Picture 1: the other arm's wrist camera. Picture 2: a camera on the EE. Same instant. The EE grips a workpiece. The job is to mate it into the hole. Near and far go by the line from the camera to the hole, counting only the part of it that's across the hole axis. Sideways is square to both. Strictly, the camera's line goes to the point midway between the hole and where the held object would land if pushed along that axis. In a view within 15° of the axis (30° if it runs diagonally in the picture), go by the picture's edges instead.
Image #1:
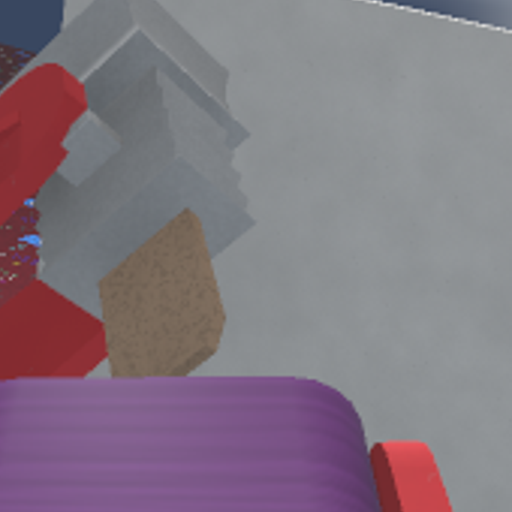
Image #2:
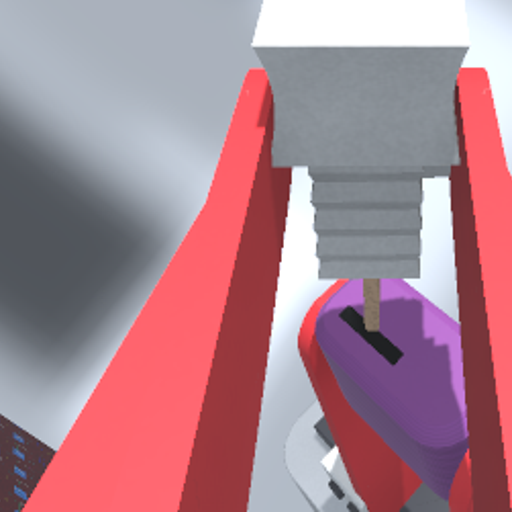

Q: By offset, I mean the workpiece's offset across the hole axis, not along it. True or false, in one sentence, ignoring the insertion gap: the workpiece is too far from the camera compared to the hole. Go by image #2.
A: False, it is not too far from the camera.
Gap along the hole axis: 13.9 mm
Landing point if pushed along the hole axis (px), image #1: [171, 457]
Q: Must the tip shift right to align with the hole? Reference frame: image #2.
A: No
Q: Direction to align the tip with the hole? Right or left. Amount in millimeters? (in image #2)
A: 2.8 mm left
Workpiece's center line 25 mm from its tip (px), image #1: [146, 241]
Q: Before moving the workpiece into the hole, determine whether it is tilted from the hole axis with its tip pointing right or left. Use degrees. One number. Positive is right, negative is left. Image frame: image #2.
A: -12
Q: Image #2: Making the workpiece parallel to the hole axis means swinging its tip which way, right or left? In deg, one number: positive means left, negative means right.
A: -12
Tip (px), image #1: [173, 377]
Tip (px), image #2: [373, 300]
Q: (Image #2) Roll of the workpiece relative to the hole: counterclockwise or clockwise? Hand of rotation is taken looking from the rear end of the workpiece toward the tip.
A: Clockwise
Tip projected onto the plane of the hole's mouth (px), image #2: [390, 343]
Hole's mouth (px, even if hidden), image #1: [217, 466]
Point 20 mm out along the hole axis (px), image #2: [343, 269]
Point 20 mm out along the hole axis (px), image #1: [213, 355]
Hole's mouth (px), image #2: [370, 334]
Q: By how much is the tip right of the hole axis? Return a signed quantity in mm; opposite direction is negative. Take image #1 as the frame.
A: -4.5
